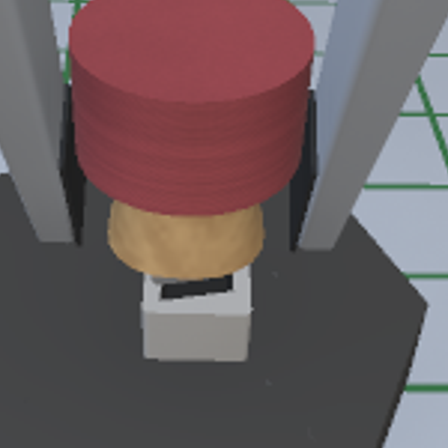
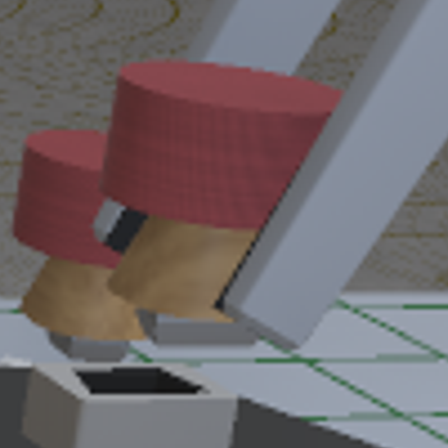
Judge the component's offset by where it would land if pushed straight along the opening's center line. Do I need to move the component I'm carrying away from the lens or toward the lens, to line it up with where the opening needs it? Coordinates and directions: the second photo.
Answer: I need to move it toward the lens.

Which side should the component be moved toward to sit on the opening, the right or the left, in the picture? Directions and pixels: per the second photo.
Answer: left
